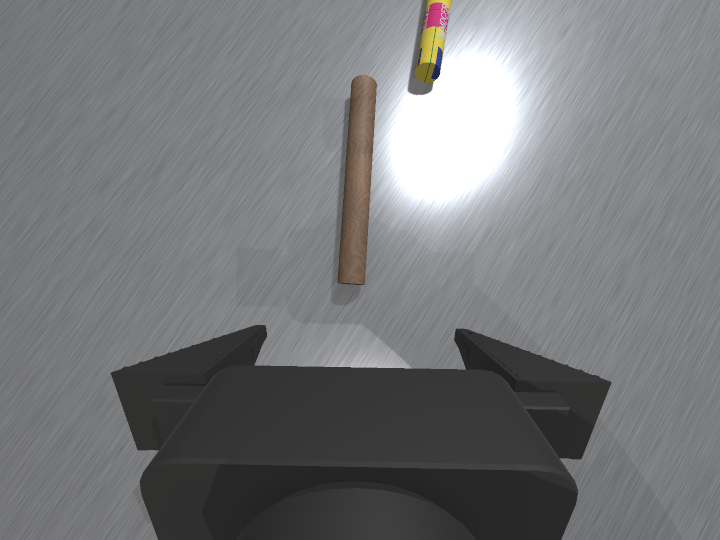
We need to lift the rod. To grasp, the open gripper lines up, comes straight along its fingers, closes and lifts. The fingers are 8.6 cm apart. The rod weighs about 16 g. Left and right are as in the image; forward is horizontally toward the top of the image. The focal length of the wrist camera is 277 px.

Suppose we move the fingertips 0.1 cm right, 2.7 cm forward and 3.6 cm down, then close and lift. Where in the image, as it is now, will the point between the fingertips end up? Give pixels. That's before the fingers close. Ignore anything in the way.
(362, 279)

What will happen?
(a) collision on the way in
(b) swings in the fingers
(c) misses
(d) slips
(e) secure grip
e
